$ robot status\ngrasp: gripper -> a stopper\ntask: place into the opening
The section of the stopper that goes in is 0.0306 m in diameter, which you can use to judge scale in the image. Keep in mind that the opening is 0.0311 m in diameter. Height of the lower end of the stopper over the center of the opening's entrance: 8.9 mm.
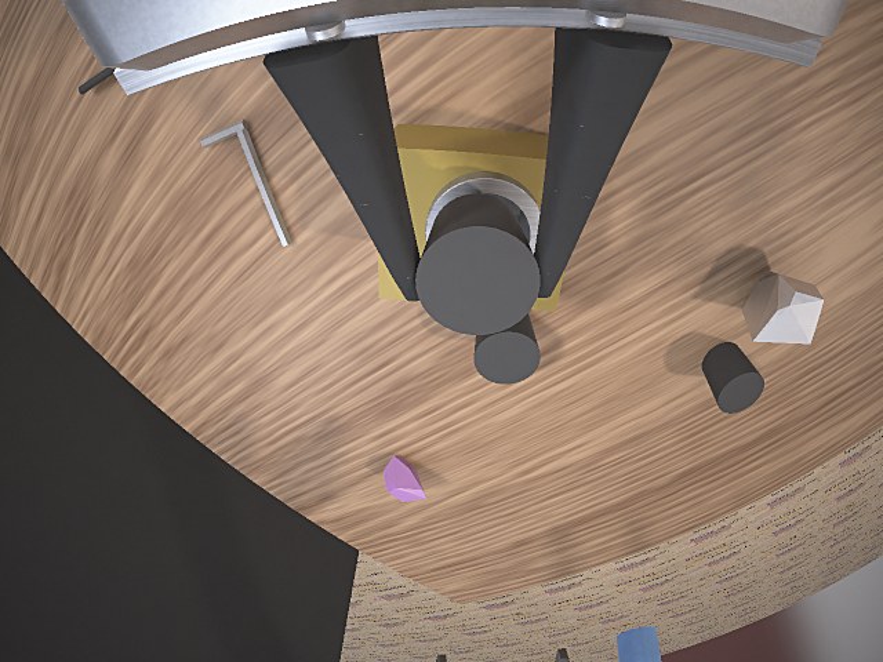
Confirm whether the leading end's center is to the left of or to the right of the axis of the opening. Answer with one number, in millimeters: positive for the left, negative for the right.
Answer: 2.9

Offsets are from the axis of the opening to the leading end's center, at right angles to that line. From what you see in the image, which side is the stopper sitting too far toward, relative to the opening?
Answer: The left

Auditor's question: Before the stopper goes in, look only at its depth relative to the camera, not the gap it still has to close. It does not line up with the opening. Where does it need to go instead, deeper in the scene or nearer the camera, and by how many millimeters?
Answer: Deeper in the scene, 4.1 mm

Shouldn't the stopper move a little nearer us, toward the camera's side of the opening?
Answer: No
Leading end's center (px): (476, 235)
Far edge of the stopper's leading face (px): (478, 274)
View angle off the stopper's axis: 23 deg
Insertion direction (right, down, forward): [0.05, -0.58, 0.82]
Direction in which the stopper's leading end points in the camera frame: [0.05, -0.58, 0.82]
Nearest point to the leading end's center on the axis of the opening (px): (486, 247)
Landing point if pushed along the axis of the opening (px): (476, 225)
